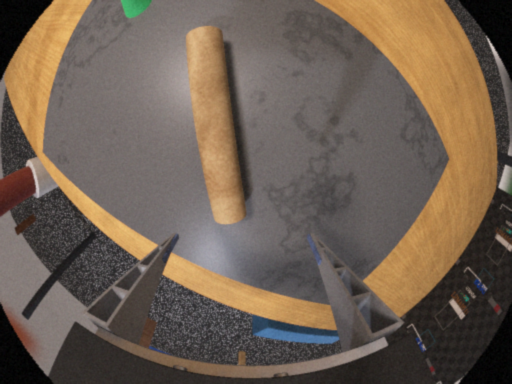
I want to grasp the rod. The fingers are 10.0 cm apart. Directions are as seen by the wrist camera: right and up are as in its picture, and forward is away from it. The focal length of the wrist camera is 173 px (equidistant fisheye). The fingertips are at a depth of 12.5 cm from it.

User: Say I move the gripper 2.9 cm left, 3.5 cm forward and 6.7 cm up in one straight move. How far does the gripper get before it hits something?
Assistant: All the way

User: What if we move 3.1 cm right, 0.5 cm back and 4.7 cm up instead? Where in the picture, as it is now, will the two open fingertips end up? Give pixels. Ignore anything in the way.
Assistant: (214, 173) and (347, 174)

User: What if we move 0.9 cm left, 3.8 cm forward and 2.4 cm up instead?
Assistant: (186, 202) and (288, 202)

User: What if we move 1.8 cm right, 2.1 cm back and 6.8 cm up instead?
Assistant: (190, 140) and (340, 141)

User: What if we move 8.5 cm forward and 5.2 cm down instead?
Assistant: (209, 257) and (286, 257)

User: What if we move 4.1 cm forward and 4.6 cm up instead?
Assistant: (195, 180) and (296, 179)

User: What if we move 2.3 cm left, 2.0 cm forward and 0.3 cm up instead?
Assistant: (165, 225) and (274, 227)

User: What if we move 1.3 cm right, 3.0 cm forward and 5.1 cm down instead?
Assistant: (208, 277) and (307, 275)

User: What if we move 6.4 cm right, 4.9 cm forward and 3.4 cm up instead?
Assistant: (258, 192) and (348, 191)
